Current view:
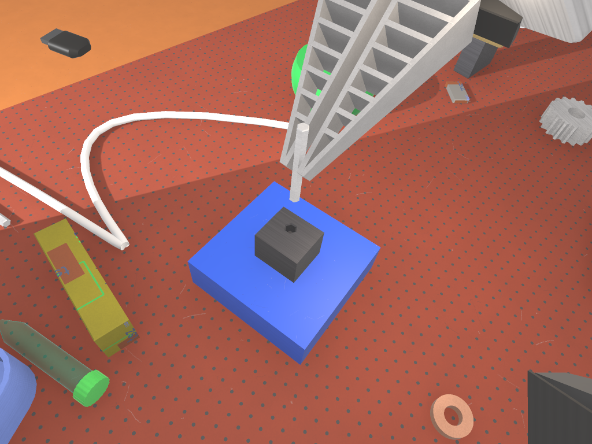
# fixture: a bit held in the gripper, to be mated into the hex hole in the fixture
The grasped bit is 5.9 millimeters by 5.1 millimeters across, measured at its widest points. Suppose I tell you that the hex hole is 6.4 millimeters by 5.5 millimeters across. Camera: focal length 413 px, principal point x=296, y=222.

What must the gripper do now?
It's lined up and straight, so slide it straight in.
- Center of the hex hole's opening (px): x=290, y=228
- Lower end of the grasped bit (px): x=294, y=198
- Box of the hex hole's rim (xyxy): [285, 224, 295, 232]
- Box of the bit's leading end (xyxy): [289, 194, 299, 202]
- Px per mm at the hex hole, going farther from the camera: 1.4
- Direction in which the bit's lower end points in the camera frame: [-0.08, 0.58, 0.81]
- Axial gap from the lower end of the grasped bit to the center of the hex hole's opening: 27.0 mm
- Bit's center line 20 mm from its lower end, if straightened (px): x=297, y=172
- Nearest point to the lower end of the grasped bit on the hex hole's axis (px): x=294, y=198
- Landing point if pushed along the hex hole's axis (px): x=290, y=228
